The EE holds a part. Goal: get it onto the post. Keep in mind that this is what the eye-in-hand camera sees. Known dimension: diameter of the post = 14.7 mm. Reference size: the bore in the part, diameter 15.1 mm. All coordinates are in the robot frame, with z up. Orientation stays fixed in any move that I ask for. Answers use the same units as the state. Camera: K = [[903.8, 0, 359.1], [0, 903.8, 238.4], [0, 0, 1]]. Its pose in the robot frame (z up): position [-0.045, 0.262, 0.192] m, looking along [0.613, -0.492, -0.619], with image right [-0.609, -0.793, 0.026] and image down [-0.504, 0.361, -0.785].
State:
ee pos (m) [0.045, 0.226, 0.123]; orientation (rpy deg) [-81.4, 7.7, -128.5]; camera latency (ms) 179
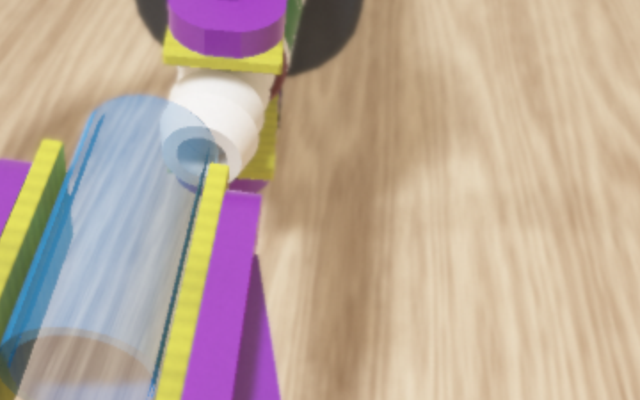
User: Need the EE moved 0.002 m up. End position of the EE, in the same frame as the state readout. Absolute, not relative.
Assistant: [0.045, 0.226, 0.125]

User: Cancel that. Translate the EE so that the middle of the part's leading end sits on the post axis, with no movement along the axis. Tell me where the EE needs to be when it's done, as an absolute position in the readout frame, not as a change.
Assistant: [0.043, 0.222, 0.116]
